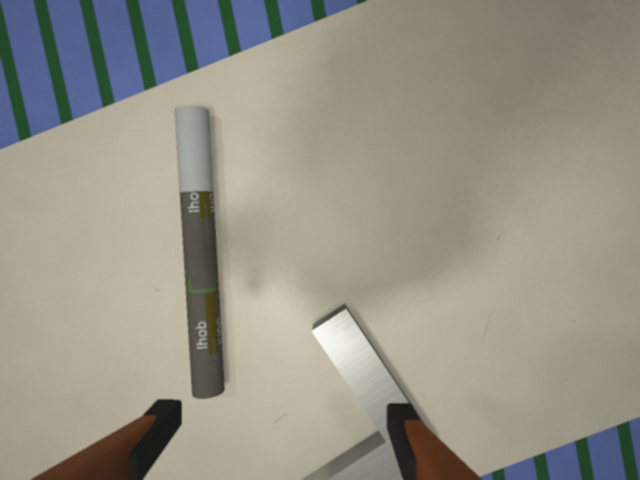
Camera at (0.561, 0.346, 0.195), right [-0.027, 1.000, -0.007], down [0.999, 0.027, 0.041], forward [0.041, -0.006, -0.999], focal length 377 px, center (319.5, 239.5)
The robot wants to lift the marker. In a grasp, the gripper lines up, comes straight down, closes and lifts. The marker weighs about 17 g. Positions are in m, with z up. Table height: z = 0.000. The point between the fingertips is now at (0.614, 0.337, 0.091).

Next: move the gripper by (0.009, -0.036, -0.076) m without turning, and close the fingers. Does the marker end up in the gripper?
No

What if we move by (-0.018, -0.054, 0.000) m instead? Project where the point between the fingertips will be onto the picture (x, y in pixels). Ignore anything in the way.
(91, 344)

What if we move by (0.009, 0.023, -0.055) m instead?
(351, 372)

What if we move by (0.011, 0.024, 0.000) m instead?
(369, 454)

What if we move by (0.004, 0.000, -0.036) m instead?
(293, 375)

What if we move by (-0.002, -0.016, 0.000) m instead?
(228, 404)

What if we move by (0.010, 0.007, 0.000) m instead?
(306, 450)

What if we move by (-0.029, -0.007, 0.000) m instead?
(262, 312)
